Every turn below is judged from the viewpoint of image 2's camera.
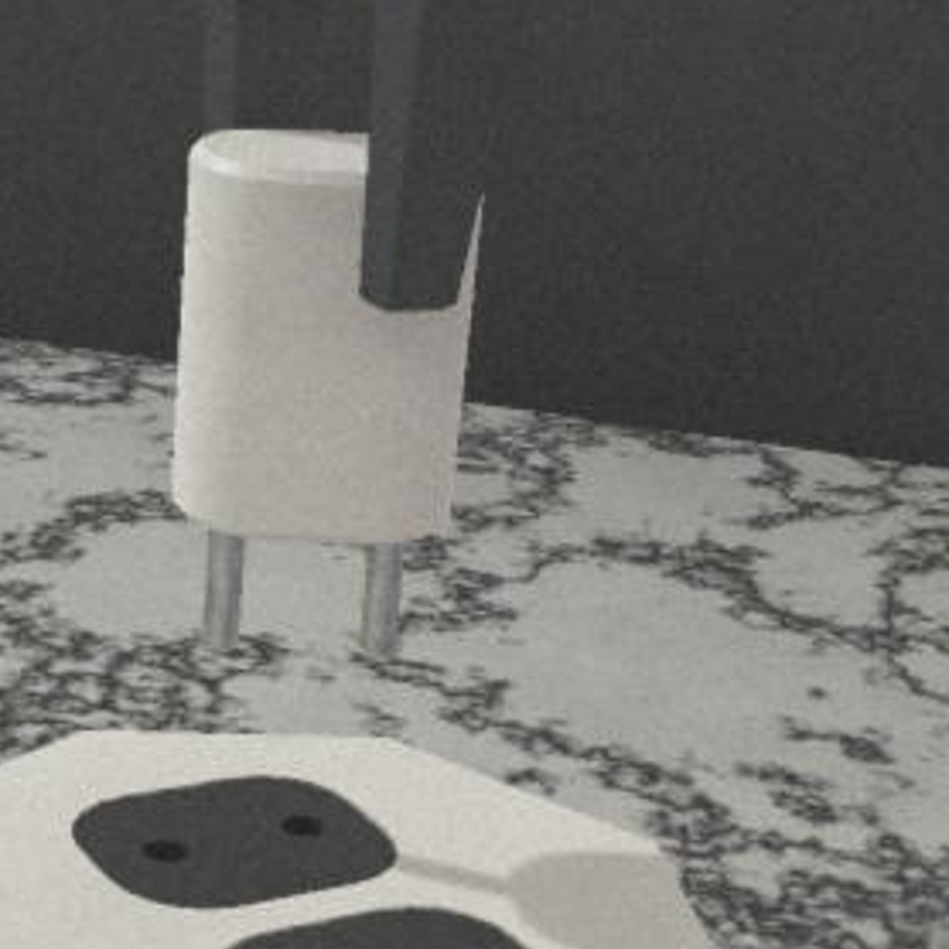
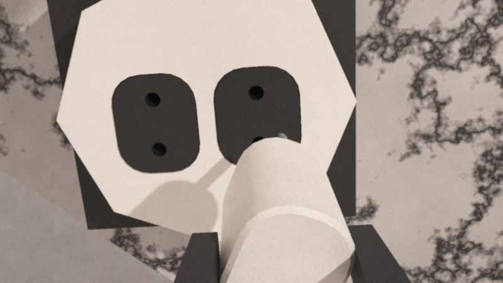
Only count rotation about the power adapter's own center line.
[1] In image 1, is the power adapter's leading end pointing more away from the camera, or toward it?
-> Away
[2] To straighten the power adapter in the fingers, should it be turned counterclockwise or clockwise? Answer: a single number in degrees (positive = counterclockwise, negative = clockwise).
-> +25
